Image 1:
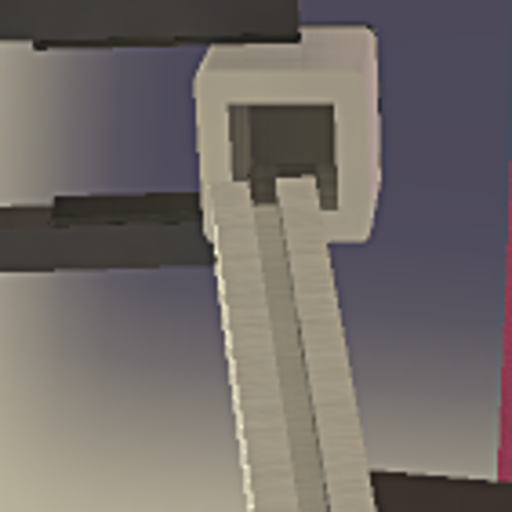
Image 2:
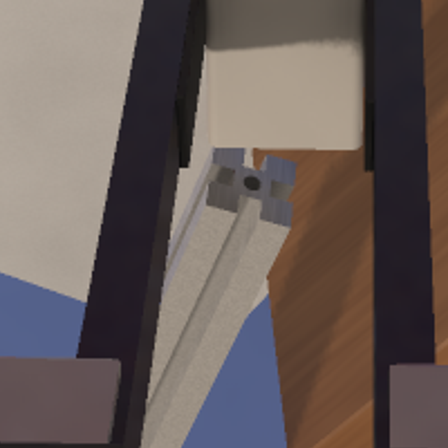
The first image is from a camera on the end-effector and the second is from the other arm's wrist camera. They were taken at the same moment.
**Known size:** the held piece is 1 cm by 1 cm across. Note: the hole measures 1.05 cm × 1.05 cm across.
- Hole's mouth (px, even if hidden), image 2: (287, 103)
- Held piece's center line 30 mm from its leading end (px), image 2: (178, 340)
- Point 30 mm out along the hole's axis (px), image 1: (256, 237)
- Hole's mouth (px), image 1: (283, 157)
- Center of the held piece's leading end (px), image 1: (264, 225)
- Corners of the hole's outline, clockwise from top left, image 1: (227, 103), (334, 103), (338, 211), (233, 211)

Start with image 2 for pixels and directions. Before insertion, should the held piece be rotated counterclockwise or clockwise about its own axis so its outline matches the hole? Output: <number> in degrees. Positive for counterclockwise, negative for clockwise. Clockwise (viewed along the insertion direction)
0
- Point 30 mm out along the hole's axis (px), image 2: (287, 309)
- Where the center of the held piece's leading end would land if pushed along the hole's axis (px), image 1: (273, 198)
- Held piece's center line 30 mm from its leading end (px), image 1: (294, 415)
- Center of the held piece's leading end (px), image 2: (252, 183)

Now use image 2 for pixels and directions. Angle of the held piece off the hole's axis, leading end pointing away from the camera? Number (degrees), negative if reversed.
-10

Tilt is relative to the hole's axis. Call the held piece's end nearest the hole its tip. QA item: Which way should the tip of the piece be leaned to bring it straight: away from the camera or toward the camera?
The tip should be leaned 10° away from the camera.
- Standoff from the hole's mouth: 10.3 mm

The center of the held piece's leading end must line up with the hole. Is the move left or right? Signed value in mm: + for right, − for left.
4.0

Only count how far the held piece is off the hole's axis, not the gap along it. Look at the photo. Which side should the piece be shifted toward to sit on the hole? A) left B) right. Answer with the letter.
B
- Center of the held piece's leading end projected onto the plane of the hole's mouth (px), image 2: (251, 108)

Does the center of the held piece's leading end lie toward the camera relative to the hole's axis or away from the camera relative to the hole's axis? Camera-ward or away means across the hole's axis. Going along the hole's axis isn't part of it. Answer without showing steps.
Toward

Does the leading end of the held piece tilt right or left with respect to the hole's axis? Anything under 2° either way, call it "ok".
Right

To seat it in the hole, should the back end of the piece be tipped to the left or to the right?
right

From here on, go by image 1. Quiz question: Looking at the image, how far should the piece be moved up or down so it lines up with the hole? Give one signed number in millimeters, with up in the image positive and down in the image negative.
+4.0 mm

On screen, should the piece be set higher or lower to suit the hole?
higher
